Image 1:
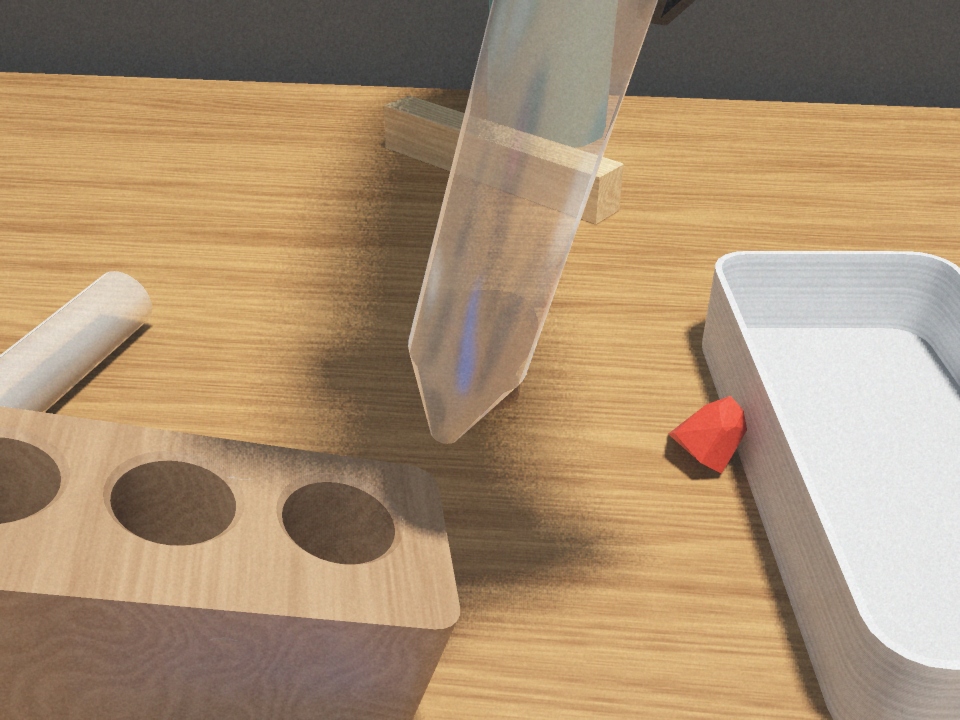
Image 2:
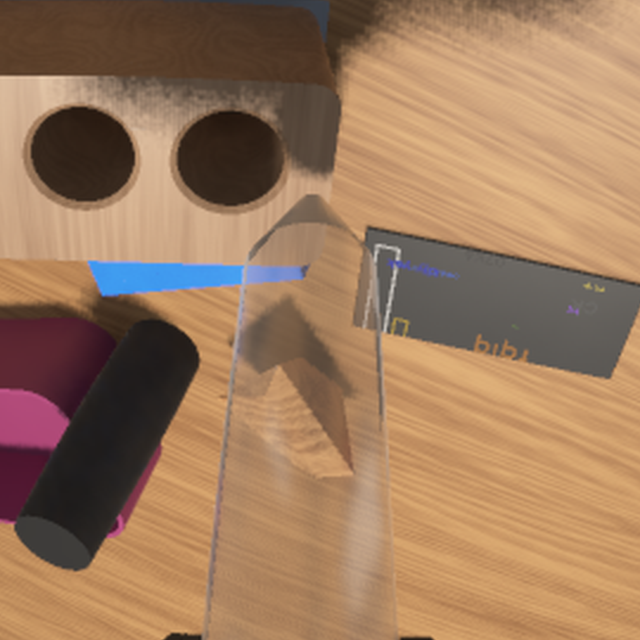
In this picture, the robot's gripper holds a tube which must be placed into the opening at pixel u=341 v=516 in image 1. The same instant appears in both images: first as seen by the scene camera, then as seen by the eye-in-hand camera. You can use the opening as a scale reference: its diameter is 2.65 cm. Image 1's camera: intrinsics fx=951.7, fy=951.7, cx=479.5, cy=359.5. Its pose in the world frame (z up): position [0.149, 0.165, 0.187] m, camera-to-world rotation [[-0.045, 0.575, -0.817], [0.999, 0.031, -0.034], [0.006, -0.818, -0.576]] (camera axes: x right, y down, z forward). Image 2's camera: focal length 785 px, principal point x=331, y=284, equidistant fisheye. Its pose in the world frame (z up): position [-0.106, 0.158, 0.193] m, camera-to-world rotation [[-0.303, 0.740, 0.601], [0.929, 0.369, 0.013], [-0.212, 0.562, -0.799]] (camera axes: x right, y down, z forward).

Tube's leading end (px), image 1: x=444, y=433
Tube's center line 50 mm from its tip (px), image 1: x=500, y=247
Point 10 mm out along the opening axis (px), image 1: x=351, y=484
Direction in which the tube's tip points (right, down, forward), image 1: [-0.24, 0.77, 0.60]
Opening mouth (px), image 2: x=230, y=162
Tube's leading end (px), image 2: x=312, y=206
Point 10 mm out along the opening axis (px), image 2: x=229, y=183
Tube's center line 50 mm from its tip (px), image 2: x=307, y=381
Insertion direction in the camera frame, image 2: [-0.10, -0.60, 0.79]
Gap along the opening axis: 25 mm
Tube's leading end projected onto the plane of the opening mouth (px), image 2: x=304, y=152
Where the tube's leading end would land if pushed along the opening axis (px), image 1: x=413, y=514
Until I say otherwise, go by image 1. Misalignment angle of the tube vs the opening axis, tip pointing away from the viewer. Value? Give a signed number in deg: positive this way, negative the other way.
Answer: 6
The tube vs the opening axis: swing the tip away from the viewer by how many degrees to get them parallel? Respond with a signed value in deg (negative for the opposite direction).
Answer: -6
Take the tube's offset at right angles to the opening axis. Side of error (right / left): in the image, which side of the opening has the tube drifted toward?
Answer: Right
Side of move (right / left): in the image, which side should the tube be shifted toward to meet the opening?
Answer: Left
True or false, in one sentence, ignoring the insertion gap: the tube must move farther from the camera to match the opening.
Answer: False, it must not move farther from the camera.
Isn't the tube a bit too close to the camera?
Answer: No
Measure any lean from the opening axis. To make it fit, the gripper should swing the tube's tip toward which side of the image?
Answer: Left
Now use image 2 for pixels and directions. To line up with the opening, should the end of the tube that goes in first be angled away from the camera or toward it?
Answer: away
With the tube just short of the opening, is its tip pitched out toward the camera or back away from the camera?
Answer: Out toward the camera
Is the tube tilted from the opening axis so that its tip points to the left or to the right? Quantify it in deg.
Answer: Right, 6°
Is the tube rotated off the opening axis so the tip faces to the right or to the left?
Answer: Right
